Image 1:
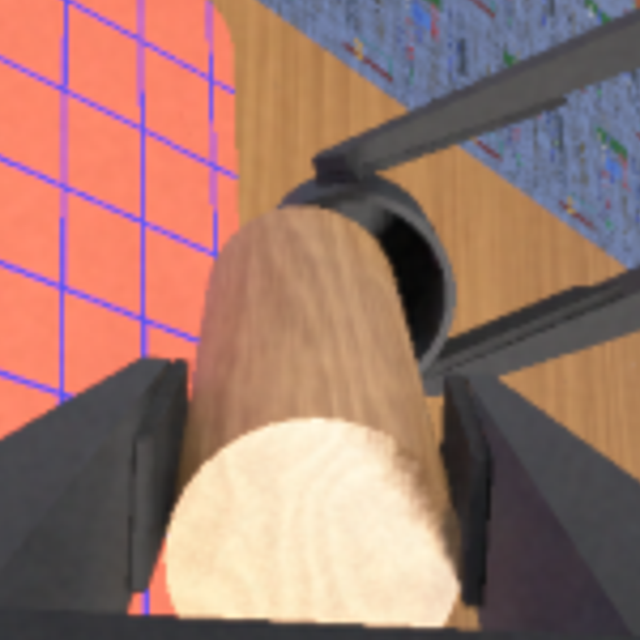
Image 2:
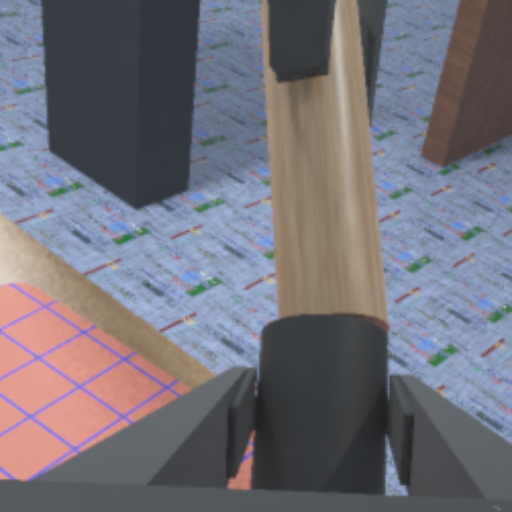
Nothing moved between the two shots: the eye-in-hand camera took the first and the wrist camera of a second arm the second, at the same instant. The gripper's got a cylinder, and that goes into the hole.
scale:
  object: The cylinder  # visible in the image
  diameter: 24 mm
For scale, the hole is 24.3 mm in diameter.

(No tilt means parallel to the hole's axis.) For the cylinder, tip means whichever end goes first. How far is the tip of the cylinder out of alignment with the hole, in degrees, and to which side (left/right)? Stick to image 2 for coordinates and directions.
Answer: 7 degrees, right

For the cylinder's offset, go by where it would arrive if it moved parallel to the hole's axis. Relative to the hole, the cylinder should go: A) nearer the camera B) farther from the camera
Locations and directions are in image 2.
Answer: A

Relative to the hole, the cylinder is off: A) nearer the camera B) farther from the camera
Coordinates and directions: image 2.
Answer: B
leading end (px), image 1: x=301, y=299
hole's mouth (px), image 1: x=351, y=296
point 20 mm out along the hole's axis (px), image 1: x=353, y=320
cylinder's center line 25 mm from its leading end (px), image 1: x=303, y=354
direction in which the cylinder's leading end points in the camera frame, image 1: [-0.05, -0.25, 0.97]
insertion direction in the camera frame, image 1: [-0.03, -0.15, 0.99]
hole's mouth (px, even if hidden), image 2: x=325, y=337
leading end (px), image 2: x=334, y=333
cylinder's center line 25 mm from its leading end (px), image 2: x=326, y=230
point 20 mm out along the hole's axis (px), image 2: x=329, y=250
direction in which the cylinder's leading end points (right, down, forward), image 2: [0.08, 0.95, -0.31]
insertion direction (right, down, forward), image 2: [-0.03, 0.95, -0.31]
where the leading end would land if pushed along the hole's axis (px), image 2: x=334, y=347
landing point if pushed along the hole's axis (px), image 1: x=301, y=296
